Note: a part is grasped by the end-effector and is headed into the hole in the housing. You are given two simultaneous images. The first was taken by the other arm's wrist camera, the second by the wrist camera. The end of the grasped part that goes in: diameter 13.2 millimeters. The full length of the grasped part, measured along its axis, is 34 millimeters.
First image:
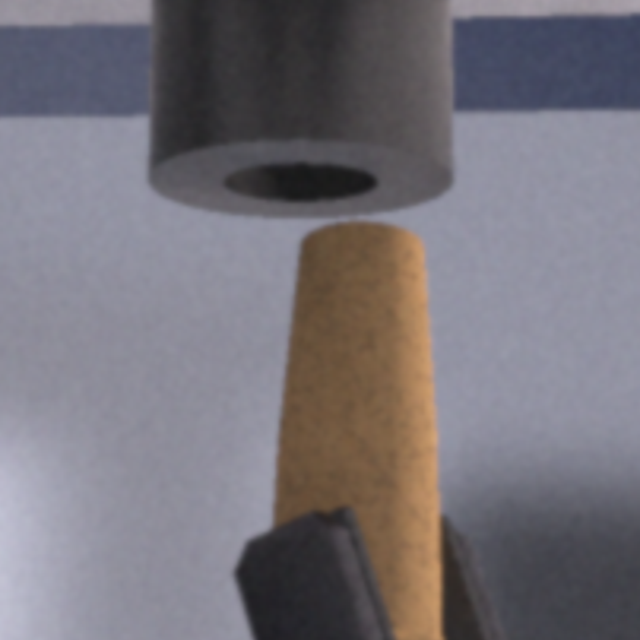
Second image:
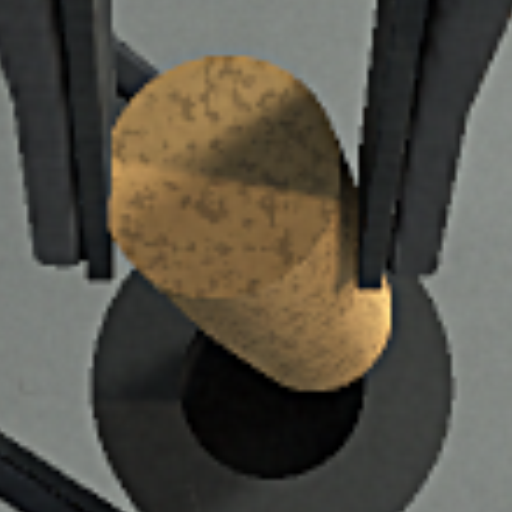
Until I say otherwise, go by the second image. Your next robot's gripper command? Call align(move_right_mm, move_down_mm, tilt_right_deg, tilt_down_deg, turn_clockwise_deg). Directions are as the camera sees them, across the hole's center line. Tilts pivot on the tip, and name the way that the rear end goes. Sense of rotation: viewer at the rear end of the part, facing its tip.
align(-3.1, 4.3, 12, 5, 0)
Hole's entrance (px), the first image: [300, 183]
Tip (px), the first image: [361, 247]
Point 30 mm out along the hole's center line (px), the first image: [300, 528]
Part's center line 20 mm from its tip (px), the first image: [356, 468]
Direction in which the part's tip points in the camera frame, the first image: [0.04, -0.92, 0.39]
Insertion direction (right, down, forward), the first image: [0.00, -0.98, 0.18]
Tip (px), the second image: [316, 315]
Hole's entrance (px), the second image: [272, 386]
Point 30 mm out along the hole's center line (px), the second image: [282, 330]
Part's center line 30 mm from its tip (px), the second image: [234, 198]
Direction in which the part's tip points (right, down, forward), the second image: [0.20, 0.03, 0.98]
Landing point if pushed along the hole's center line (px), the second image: [313, 327]
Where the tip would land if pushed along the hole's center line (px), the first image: [361, 183]
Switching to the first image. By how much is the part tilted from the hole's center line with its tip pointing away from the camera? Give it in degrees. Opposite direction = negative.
+12.5
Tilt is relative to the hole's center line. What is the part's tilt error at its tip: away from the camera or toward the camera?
The tip is off by 12.5° away from the camera.
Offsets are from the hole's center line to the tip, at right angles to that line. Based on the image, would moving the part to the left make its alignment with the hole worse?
No
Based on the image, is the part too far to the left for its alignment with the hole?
No
